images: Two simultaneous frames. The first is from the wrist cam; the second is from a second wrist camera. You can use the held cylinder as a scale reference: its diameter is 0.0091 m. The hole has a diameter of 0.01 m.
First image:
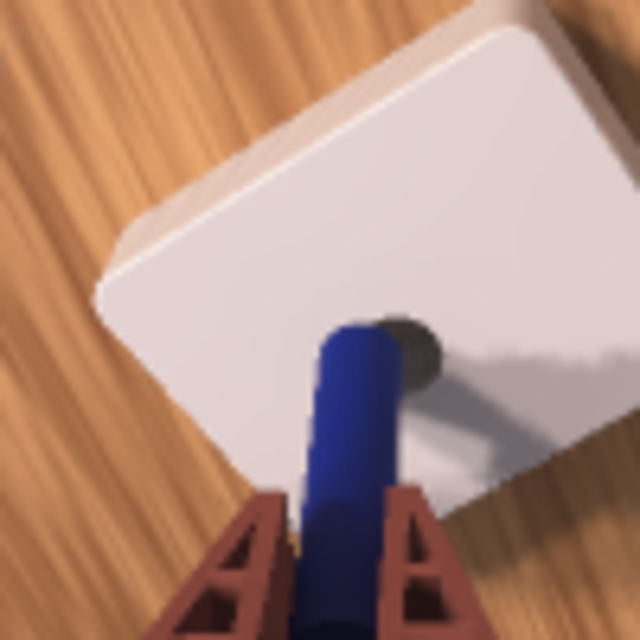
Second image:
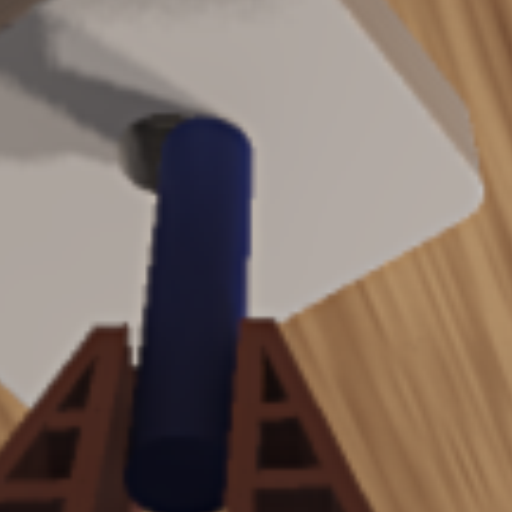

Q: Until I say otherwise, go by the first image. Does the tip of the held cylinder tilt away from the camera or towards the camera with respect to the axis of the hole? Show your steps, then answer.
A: If it were straight, the held cylinder would be seen about 29° from end-on
It's seen about 32° from end-on
Its rear end leans 32 - 29 = 3° away from the camera, so its tip points towards the camera
Final answer: towards
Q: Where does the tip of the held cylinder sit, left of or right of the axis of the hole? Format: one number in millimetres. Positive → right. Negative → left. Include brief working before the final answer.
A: Tip at (360, 359), hole at (398, 356)
Gap along the axis ≈ 0.5 mm
Pushed straight in, it lands at (361, 357)
Its miss has a component of 36.6 px left
Scale that way ≈ 9.21 px/mm
Offset = 36.6 / 9.21 = 4.0 mm
Final answer: -4.0
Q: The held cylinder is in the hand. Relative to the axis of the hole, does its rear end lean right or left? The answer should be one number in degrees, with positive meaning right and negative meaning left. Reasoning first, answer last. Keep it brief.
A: Tip at (360, 359)
30 mm back along its center line: (348, 527)
If it were straight, that would be at (336, 513)
The difference has a component of 13.7 px right
At about 10.66 px/mm, that's 13.7 / 10.66 = 1.3 mm
Its rear end leans asin(1.3 / 30) = 2° that way, so its tip points left
Final answer: +2
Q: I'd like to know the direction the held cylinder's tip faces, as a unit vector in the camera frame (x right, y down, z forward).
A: [-0.09, -0.58, 0.81]
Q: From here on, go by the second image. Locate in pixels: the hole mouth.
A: (166, 155)
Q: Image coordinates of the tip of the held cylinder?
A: (207, 155)
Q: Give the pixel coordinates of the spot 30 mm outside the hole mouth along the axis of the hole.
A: (159, 350)
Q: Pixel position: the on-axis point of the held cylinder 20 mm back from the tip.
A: (198, 270)
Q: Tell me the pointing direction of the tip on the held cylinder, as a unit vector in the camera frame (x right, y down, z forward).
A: [-0.09, -0.58, 0.81]
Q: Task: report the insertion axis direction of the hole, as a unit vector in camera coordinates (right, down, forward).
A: [-0.12, -0.62, 0.77]
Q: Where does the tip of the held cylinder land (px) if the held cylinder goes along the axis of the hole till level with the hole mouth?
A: (207, 153)
